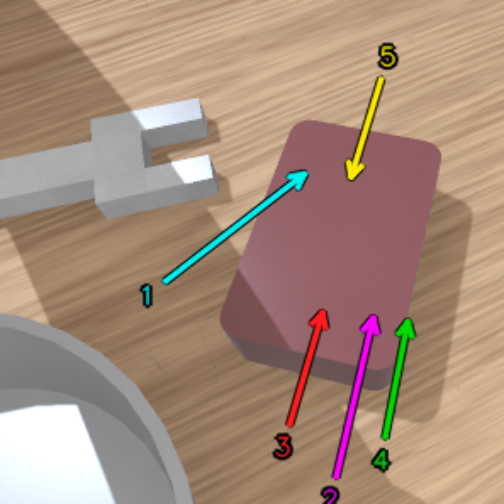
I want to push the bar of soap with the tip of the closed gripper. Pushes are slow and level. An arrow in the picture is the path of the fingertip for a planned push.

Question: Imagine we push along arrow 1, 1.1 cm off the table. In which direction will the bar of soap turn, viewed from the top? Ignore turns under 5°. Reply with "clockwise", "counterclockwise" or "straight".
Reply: clockwise
